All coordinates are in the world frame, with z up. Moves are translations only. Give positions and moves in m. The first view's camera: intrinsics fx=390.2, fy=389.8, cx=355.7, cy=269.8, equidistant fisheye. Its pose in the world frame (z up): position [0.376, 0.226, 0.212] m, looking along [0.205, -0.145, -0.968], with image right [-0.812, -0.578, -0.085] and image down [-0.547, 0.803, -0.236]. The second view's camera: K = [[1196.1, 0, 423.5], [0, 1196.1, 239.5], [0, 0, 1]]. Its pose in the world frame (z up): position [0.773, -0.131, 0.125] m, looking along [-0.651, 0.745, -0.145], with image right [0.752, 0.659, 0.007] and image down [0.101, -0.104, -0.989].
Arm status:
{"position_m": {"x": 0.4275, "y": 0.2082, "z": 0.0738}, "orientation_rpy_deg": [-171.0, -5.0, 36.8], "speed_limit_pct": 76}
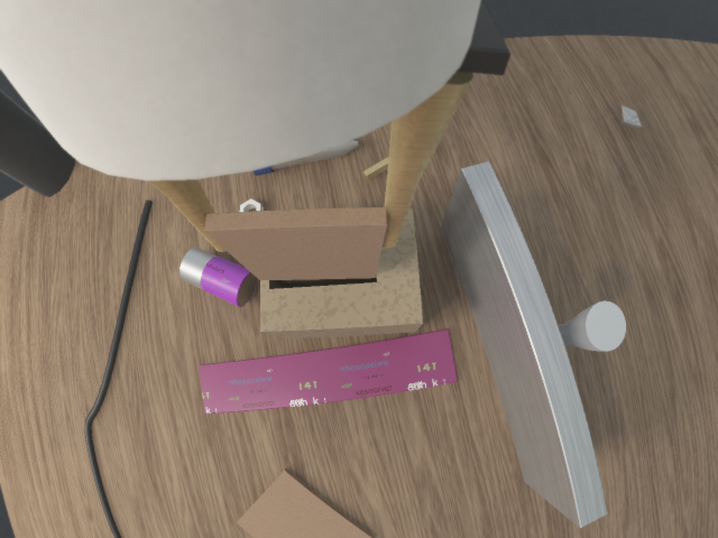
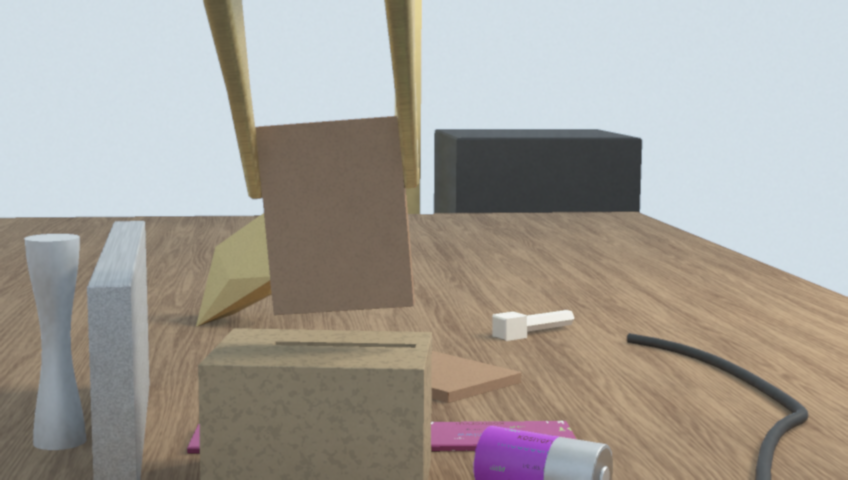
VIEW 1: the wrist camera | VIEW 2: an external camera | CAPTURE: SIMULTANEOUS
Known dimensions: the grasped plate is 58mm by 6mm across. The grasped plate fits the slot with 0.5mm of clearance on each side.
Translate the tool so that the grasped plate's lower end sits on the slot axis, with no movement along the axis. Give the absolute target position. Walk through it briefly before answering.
Now at {"x": 0.4275, "y": 0.2082, "z": 0.0738}
Move by {"x": 0.0001, "y": 0.0000, "z": 0.0000}
x: 0.4275 + 0.0001 = 0.4276
y: 0.2082 + 0.0000 = 0.2082
z: 0.0738 + 0.0000 = 0.0738
Answer: {"x": 0.4276, "y": 0.2082, "z": 0.0738}
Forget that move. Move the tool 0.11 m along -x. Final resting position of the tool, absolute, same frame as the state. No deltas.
{"x": 0.3175, "y": 0.2082, "z": 0.0738}
